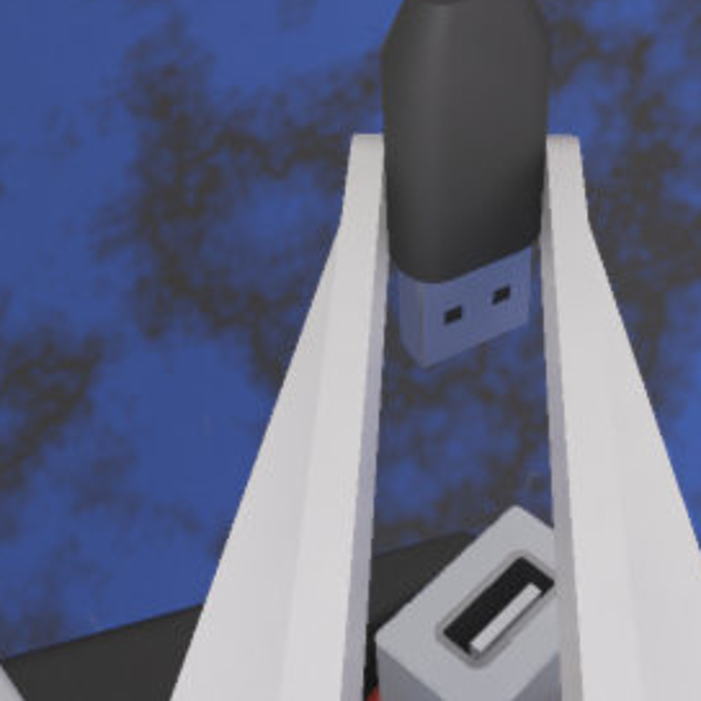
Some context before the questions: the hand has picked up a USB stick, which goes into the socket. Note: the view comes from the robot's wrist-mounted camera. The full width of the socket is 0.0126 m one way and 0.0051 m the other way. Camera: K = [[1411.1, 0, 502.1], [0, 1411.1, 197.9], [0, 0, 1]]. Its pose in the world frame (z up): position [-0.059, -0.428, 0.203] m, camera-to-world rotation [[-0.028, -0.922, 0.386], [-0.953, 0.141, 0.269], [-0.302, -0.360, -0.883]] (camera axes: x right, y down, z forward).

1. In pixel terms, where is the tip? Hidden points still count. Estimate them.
(465, 331)

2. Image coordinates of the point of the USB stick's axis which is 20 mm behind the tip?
(466, 175)

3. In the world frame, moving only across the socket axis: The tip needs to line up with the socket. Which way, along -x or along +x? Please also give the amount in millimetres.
10.7 mm -x

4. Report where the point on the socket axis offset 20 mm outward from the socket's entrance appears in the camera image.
(504, 490)

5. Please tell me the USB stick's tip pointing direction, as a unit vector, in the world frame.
[-0.43, 0.30, -0.85]

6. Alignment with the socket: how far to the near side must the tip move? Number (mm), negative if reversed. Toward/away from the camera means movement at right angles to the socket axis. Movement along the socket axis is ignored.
11.7

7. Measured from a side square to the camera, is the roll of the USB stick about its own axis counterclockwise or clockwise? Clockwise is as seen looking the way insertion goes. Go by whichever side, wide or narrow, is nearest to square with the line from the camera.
counterclockwise

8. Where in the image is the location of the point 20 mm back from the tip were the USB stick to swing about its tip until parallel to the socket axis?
(466, 175)

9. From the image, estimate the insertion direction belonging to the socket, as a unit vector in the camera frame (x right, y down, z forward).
[-0.02, 0.75, 0.66]

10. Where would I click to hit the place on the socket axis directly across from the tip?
(506, 426)

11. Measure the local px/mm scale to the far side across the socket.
8.4

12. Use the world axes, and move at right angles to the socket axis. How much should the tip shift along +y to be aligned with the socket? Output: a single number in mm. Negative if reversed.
-5.1

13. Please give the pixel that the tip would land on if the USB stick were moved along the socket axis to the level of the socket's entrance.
(463, 513)

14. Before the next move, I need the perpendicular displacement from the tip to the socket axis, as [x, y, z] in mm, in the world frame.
[-10.7, -5.1, 3.6]

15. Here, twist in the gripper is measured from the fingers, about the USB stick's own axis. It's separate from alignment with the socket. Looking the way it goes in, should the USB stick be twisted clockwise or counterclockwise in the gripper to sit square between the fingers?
It should be twisted clockwise in the gripper.

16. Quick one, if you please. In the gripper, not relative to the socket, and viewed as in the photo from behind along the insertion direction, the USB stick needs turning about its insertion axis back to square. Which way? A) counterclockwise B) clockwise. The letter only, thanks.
B

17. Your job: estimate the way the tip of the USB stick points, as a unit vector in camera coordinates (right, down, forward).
[-0.02, 0.75, 0.66]

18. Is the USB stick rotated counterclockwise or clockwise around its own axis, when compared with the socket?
clockwise

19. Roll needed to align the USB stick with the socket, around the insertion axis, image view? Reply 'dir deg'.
ccw 17

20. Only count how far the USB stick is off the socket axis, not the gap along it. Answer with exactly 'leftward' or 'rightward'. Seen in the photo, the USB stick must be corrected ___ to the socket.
rightward

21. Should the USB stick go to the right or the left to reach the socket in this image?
The right

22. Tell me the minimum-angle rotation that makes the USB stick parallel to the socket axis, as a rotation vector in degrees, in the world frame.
[0, 0, 0]

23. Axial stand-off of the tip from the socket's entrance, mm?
29.5 mm

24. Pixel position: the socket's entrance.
(499, 607)

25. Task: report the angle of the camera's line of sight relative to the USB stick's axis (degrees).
43

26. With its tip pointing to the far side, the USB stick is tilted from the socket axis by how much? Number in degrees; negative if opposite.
0
